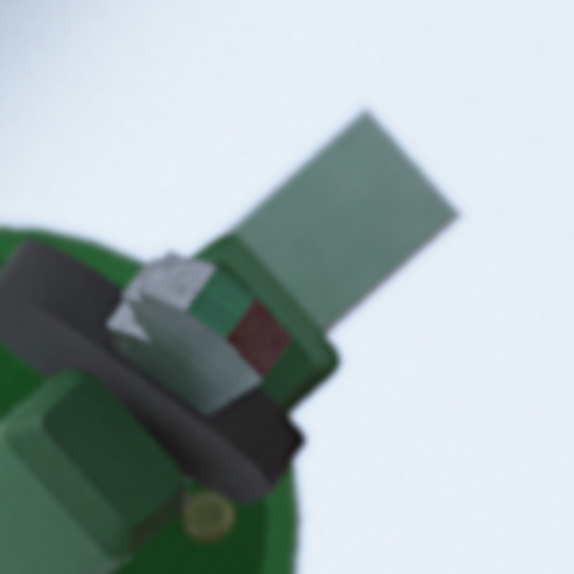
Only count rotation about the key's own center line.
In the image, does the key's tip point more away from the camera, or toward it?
Toward

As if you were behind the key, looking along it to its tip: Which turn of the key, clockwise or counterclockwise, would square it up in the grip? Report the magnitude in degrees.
12° counterclockwise
